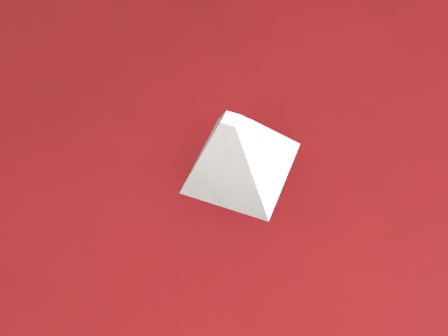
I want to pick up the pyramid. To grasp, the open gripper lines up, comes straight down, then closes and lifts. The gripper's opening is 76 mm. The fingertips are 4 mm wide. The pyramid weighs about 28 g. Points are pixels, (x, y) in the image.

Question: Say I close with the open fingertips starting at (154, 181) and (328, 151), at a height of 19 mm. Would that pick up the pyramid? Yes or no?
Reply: No
